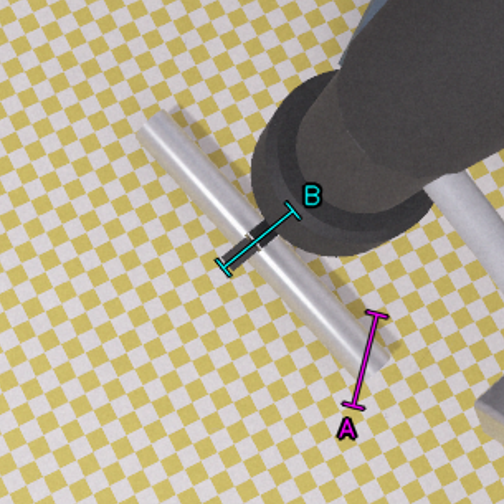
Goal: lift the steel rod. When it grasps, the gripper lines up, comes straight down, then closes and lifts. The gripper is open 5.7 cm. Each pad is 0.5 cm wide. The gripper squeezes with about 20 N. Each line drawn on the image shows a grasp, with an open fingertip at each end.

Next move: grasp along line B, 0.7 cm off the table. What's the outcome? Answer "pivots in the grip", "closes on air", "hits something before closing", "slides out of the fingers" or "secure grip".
secure grip
